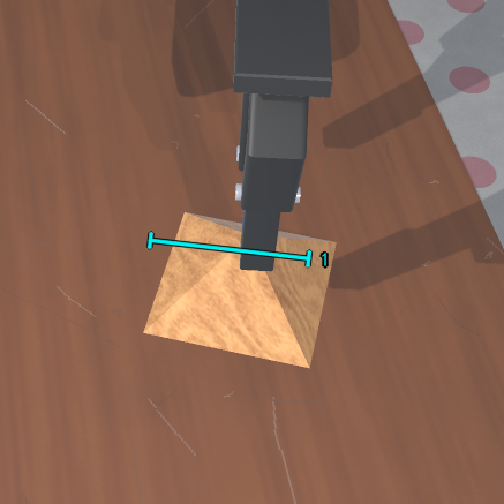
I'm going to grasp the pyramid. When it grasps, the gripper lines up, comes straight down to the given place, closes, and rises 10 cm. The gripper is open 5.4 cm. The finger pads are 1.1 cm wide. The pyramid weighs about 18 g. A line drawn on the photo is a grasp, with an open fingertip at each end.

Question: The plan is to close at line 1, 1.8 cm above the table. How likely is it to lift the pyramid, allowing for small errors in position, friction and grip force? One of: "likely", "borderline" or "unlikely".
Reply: unlikely
